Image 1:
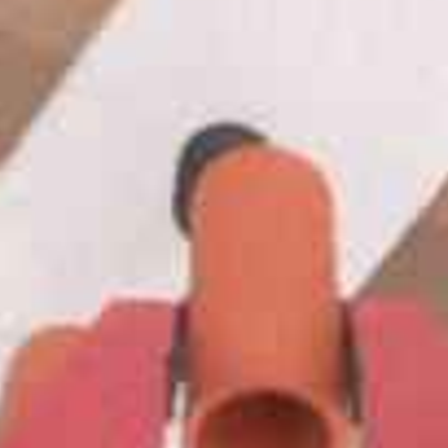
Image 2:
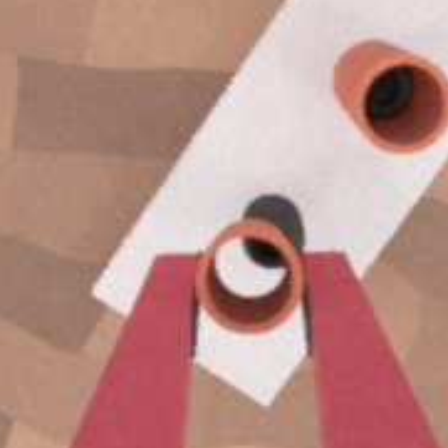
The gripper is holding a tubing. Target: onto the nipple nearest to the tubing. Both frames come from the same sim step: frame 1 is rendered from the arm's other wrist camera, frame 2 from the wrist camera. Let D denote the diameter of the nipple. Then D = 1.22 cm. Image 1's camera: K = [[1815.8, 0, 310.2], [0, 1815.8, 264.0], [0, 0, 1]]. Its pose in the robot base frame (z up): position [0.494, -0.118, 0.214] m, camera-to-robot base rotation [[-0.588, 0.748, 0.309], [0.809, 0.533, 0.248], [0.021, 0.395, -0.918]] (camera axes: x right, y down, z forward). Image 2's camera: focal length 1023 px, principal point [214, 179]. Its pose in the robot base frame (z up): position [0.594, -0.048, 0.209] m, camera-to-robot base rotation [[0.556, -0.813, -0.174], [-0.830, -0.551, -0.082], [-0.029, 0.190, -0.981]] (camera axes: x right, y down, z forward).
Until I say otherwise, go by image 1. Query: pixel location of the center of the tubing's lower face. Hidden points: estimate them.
[263, 204]
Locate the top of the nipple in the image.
[224, 218]
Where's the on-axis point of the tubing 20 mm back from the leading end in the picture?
[263, 313]
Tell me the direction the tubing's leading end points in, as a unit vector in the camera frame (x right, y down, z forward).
[-0.03, -0.57, 0.82]
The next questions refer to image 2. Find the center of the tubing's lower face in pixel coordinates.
[250, 261]
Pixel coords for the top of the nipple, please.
[274, 243]
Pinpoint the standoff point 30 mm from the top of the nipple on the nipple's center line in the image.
[279, 292]
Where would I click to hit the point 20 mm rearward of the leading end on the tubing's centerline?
[250, 270]
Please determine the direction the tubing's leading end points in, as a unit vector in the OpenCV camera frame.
[0.04, 0.01, 1.00]
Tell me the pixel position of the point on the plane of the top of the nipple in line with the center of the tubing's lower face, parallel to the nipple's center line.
[250, 258]
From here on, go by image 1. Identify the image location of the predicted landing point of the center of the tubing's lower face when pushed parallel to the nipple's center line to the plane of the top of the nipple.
[263, 196]
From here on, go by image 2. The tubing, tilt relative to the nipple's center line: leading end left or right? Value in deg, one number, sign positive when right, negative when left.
+1
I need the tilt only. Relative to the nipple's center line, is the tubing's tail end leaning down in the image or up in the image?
up
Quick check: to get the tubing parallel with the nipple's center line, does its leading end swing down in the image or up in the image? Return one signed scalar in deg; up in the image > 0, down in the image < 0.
+12
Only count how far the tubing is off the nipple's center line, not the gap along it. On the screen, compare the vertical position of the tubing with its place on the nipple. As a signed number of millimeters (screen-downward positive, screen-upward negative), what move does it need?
-2.7 mm
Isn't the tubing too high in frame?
No
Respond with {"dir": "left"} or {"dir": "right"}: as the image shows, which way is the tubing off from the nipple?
{"dir": "left"}
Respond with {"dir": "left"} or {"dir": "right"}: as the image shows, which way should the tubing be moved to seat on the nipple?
{"dir": "right"}
